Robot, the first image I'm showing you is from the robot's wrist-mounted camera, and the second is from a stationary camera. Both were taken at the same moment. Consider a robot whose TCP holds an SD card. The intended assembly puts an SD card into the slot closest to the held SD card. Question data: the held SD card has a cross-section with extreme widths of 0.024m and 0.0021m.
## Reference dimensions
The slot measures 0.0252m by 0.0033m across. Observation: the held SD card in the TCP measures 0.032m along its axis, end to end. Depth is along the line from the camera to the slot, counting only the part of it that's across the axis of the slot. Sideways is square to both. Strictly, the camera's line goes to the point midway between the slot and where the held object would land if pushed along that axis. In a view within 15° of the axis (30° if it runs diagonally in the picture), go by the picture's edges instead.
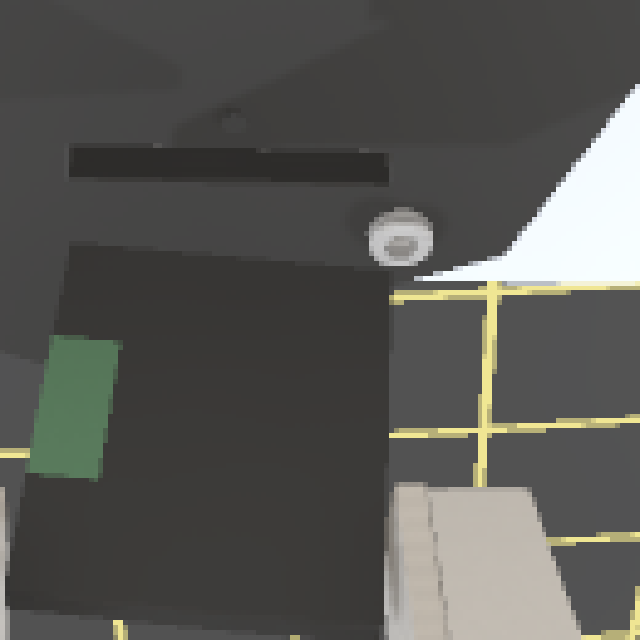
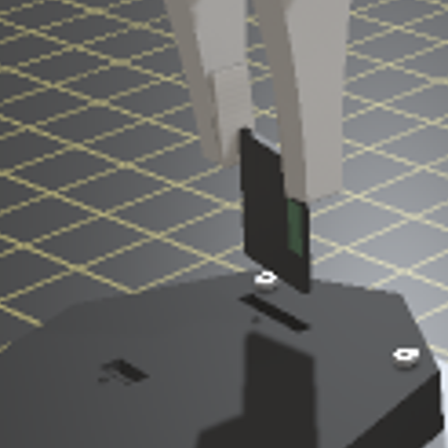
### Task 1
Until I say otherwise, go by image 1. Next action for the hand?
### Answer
Tilt the SD card's back end 5° right, pivoting on its leading end. Move the SD card 1.7 mm to the near side. Then guide it straight in.
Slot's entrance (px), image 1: (231, 166)
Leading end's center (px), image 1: (230, 264)
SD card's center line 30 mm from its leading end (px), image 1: (194, 594)
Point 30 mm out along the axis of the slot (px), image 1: (239, 470)
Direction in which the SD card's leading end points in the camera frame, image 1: [0.12, -0.68, 0.73]
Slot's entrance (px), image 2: (274, 312)
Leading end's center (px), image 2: (277, 273)
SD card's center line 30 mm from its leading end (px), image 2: (272, 154)
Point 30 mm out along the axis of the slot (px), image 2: (262, 190)
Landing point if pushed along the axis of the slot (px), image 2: (281, 310)
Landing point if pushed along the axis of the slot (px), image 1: (228, 182)
